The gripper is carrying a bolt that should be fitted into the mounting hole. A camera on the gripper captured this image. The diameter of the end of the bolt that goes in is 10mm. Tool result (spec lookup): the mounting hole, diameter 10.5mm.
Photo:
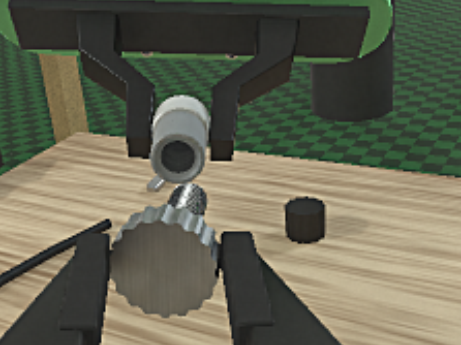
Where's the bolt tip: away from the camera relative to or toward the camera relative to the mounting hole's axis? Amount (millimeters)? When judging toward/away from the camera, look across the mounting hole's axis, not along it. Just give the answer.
toward, 0.5 mm
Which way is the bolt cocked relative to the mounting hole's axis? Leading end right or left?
right
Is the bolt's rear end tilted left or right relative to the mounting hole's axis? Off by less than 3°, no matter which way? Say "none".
left
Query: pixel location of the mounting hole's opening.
(177, 159)
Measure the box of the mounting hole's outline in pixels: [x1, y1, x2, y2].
[160, 142, 194, 175]
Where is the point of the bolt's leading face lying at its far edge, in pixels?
(187, 215)
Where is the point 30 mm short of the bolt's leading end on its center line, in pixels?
(167, 255)
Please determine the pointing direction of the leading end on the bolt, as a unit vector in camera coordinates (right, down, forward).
[0.15, -0.39, 0.91]
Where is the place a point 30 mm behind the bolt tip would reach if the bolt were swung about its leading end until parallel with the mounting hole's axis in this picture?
(185, 256)
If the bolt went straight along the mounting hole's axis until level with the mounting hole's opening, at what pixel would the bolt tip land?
(192, 159)
